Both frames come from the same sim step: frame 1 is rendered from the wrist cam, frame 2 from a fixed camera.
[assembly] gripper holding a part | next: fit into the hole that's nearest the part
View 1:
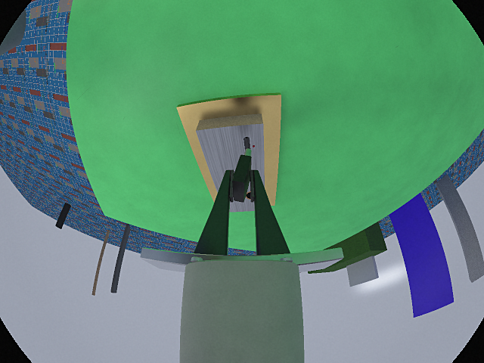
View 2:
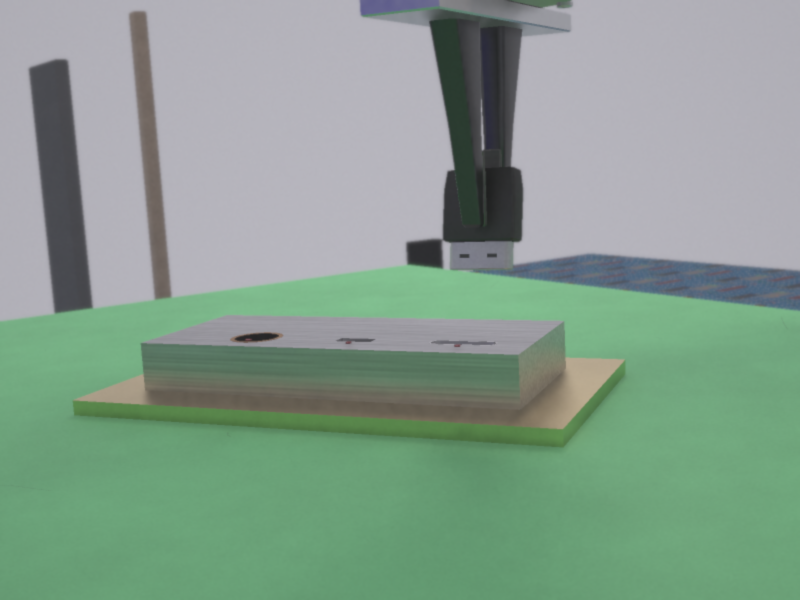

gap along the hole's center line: 23 mm
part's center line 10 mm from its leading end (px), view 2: (481, 237)
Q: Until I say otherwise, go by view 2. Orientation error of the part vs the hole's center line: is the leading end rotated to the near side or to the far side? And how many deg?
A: near side, 12°
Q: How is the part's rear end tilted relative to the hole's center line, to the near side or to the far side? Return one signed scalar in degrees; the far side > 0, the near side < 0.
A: 12
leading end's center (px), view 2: (480, 269)
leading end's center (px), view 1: (248, 158)
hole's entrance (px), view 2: (463, 342)
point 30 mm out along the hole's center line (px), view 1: (248, 172)
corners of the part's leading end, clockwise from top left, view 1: (245, 147), (251, 148), (250, 168), (245, 167)
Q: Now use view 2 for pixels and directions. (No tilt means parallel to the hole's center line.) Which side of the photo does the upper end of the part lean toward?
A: The right.
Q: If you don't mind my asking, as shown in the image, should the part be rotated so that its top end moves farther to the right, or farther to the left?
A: Its top end should move 4° farther to the left.
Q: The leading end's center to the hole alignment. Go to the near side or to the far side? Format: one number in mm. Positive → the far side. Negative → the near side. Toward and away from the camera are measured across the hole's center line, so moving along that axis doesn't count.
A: 3
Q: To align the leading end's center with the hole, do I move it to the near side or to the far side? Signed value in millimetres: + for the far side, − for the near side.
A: 3
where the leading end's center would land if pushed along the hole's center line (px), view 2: (484, 343)
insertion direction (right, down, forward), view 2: [0.06, 0.99, 0.15]
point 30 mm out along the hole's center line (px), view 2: (458, 246)
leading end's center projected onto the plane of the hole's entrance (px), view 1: (247, 140)
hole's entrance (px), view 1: (247, 146)
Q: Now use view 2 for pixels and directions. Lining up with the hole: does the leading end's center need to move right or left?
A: left
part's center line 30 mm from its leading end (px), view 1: (238, 191)
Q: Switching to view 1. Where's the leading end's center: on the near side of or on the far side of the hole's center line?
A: near side
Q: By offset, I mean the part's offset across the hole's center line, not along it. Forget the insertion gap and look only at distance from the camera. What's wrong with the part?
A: Too close to the camera.
